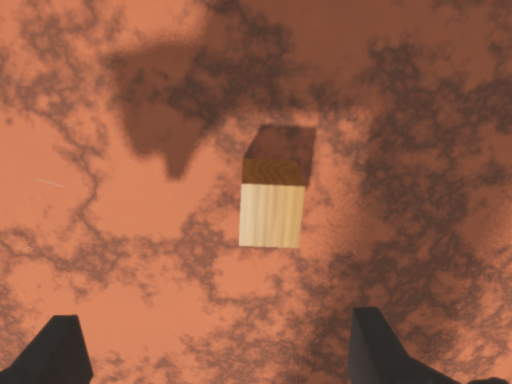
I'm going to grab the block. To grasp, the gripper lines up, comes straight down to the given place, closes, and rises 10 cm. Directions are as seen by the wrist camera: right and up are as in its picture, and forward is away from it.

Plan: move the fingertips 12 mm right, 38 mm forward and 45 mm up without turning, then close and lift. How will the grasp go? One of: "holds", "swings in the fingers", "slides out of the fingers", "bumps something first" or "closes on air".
holds
